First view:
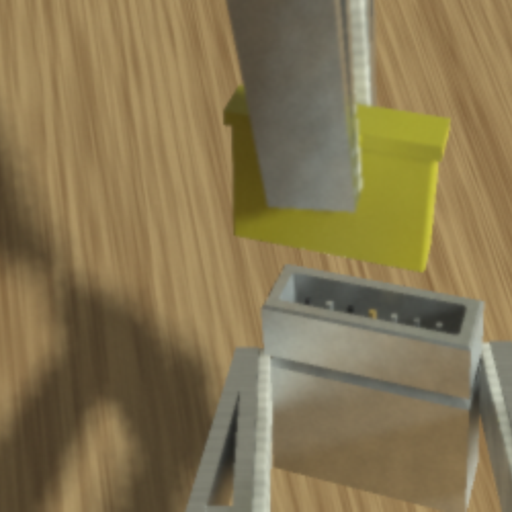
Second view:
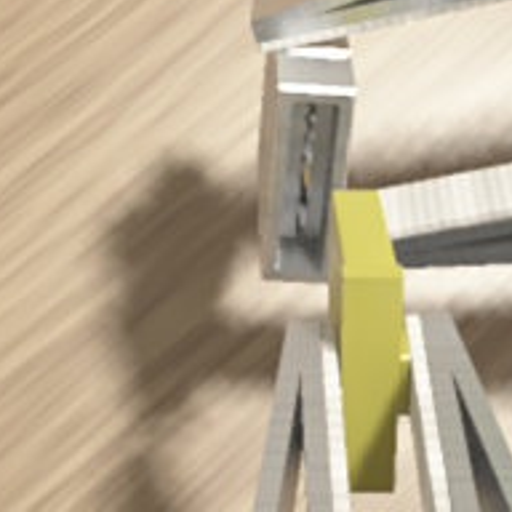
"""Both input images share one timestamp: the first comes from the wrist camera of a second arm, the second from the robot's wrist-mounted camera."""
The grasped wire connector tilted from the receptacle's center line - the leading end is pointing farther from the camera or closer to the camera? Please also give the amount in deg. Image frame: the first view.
2° farther
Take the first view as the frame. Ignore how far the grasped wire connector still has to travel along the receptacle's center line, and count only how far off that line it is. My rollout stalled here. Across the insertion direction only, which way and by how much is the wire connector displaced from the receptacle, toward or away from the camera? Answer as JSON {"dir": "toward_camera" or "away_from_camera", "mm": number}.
{"dir": "toward_camera", "mm": 3}
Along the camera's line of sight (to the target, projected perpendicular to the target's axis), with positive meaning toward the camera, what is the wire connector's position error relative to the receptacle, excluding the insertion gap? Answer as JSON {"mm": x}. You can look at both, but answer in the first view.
{"mm": 3}
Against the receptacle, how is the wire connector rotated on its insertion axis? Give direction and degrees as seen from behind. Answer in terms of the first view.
Anticlockwise 4°
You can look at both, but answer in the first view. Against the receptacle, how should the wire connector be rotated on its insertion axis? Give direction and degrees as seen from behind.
Clockwise 4°
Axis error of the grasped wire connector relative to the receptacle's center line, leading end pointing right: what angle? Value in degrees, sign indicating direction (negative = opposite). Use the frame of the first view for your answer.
-4
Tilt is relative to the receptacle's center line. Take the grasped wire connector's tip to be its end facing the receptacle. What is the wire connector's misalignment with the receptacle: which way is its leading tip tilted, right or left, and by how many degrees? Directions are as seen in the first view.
Left, 4 degrees
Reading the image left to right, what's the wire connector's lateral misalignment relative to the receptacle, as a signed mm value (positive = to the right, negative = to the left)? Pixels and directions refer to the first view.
-5 mm
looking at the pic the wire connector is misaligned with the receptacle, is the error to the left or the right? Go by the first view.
to the left
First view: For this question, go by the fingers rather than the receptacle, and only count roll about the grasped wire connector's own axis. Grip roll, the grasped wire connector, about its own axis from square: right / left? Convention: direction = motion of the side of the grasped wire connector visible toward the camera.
Left
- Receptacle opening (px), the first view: x=372, y=302
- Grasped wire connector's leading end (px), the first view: x=331, y=241
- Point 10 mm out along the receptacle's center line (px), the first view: x=370, y=241
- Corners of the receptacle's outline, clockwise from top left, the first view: x=292, y=272, x=467, y=305, x=459, y=335, x=278, y=299
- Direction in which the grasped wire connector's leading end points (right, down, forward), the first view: [-0.01, 0.88, 0.47]
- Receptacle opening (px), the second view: x=307, y=189
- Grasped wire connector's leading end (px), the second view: x=352, y=283
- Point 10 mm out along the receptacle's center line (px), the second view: x=311, y=238
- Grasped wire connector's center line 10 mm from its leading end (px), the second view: x=361, y=336
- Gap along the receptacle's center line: 13 mm
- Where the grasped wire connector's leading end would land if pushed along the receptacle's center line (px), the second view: x=343, y=217
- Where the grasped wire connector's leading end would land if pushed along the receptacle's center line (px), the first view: x=334, y=321
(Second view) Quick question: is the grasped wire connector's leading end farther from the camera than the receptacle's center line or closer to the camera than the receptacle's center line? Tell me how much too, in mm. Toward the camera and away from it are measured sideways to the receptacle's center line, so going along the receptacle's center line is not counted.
5 mm farther
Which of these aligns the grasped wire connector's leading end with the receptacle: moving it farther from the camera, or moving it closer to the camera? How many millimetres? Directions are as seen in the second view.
5 mm closer
